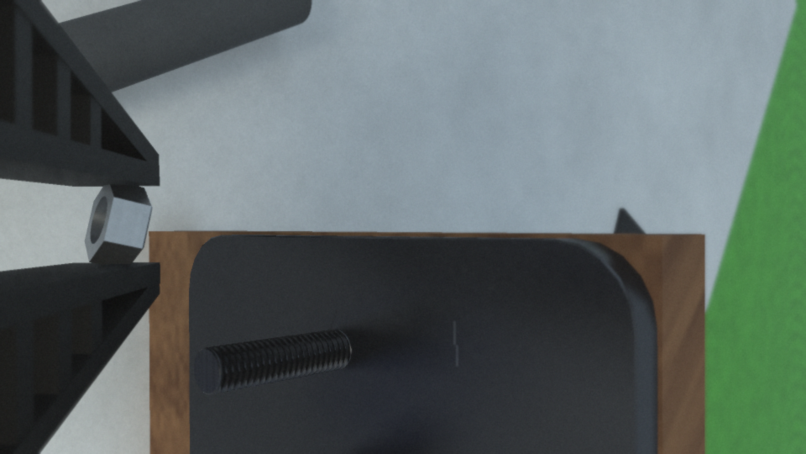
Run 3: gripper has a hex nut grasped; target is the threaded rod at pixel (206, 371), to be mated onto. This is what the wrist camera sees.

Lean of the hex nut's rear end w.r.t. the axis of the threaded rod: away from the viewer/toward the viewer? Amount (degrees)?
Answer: Away, 11 deg
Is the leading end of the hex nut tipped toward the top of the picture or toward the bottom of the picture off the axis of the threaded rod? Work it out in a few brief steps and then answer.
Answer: Leading end at (137, 228)
10 mm back along its center line: (59, 211)
If it were straight, that would be at (62, 229)
The difference has a component of 19.6 px toward the top of the picture
At about 7.99 px/mm, that's 19.6 / 7.99 = 2.5 mm
Its rear end leans asin(2.5 / 10) = 14° that way, so its leading end points toward the bottom of the picture
Final answer: Down
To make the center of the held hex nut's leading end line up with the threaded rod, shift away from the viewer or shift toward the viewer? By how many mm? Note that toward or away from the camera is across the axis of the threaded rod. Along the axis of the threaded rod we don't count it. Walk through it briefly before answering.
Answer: Leading end at (137, 228), threaded rod at (206, 371)
Gap along the axis ≈ 1.7 mm
Pushed straight on, it lands at (149, 228)
Its miss has a component of 48.2 px away from the viewer
Scale that way ≈ 4.22 px/mm
Offset = 48.2 / 4.22 = 11.4 mm
Final answer: Toward, 11.4 mm
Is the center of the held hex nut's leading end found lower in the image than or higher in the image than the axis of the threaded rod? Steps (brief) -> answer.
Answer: Leading end at (137, 228), threaded rod at (206, 371)
Gap along the axis ≈ 1.7 mm
Pushed straight on, it lands at (149, 228)
Its miss has a component of 146.8 px toward the top of the picture
Scale that way ≈ 7.77 px/mm
Offset = 146.8 / 7.77 = 18.9 mm
Final answer: Higher
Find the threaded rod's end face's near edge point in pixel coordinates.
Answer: (219, 371)
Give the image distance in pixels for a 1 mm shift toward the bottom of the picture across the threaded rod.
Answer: 8.2
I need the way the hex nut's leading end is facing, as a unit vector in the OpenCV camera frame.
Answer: [0.79, 0.22, 0.57]
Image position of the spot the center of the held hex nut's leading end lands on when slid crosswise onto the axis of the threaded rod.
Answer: (194, 373)
